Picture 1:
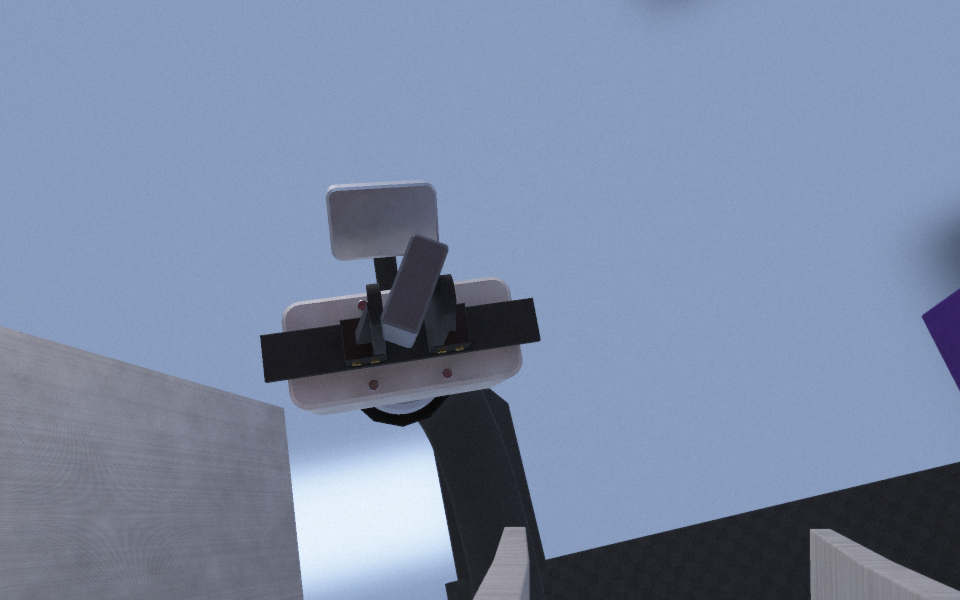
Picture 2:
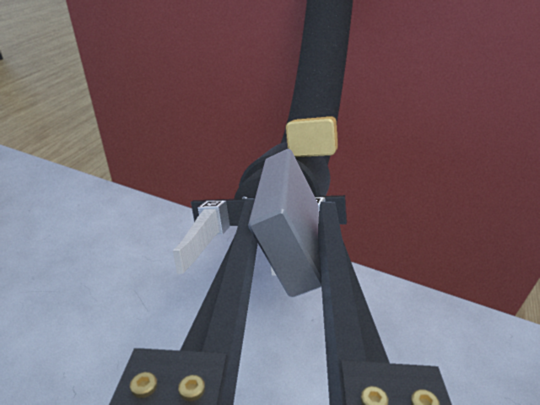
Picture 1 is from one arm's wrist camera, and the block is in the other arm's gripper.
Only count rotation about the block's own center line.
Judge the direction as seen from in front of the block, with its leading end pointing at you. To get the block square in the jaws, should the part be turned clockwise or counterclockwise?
counterclockwise

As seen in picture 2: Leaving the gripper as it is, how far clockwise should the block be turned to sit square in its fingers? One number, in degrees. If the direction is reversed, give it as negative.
28

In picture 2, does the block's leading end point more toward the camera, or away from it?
away

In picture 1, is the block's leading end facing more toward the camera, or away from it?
toward
